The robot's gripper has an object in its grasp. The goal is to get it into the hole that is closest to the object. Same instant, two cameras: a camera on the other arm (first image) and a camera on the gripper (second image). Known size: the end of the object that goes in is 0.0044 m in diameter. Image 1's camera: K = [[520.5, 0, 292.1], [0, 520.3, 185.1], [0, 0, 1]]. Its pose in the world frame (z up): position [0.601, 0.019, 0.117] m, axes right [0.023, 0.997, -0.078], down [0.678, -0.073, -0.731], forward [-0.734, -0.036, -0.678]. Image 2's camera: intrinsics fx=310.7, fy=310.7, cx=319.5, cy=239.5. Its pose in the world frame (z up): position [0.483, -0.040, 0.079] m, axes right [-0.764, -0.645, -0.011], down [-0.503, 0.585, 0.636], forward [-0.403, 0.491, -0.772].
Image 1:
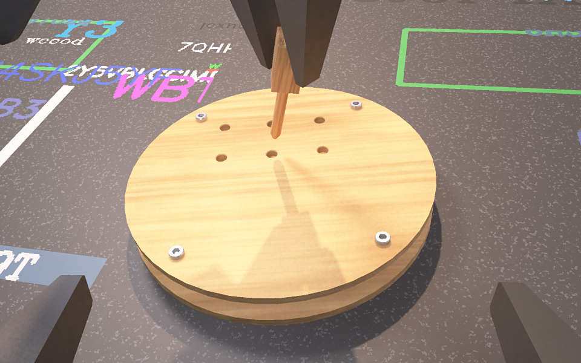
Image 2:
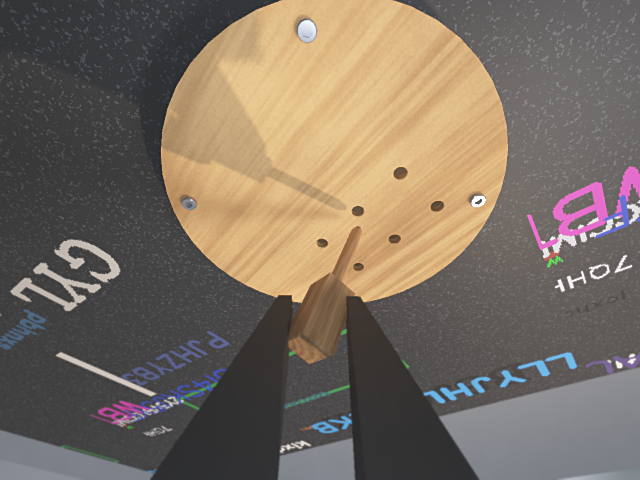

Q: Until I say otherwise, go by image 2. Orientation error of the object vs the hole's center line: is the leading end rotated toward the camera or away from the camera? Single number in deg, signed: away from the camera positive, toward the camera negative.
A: 4
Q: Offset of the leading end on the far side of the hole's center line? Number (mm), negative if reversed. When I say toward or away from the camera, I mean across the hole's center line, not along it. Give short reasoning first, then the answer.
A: Image 2: leading end at [358, 228], hole at [357, 211]
Image 1: leading end at [274, 136], hole at [271, 153]
Let g be the gap along the axis, d the offset away from image 2's camera, and s the offset to the right in image 2
s ≈ -0.6 mm
In image 2 it looks 6.4 mm out along the axis: 0.57 g + 0.82 d = 6.4
In image 1 it looks 2.2 mm across the axis (right is positive): 0.7 d - 0.72 s = 2.2
Solving: g = 7.6 mm, d = 2.5 mm
Final answer: 2.5
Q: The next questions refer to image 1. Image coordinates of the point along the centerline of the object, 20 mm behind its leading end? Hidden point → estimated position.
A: [280, 104]
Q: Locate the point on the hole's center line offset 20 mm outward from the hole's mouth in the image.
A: [266, 115]
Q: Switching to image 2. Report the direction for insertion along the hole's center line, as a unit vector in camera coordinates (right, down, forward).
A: [0.01, -0.64, 0.77]
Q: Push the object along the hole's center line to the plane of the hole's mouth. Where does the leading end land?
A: [356, 216]
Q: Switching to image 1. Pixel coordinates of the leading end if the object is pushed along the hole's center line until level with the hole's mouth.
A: [276, 151]
